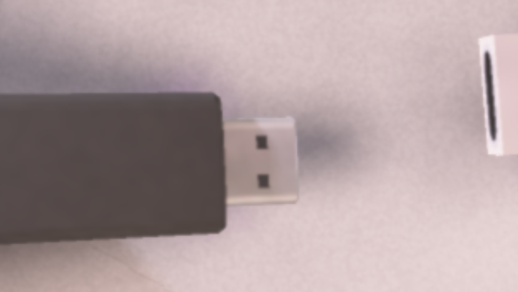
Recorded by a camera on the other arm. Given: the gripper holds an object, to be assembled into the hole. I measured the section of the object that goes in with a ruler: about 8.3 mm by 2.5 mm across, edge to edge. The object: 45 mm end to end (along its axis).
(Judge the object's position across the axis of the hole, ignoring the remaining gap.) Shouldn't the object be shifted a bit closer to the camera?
Yes

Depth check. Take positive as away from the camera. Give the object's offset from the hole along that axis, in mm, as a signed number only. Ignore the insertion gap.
+3.9

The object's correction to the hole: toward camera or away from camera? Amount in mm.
Toward camera, 3.9 mm.

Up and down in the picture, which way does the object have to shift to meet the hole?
Up

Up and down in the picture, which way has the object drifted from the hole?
Down

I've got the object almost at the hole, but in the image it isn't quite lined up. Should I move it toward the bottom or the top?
top

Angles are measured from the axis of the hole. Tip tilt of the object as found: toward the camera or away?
As found, the tip is tilted 4° away from the camera.

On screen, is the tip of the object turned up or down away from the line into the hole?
down

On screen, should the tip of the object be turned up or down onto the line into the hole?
up
